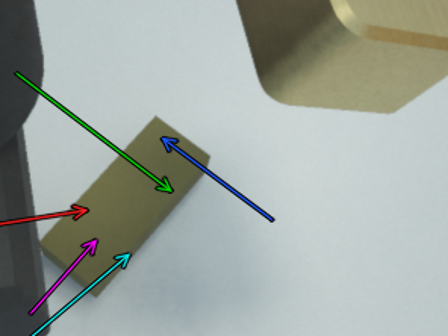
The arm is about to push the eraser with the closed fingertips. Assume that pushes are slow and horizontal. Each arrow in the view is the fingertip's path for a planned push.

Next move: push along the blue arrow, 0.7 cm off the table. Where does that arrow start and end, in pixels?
From [272, 219] to [163, 138]

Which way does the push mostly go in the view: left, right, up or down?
left

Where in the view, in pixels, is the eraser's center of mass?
[126, 204]

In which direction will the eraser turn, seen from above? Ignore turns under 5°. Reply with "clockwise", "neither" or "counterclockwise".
counterclockwise
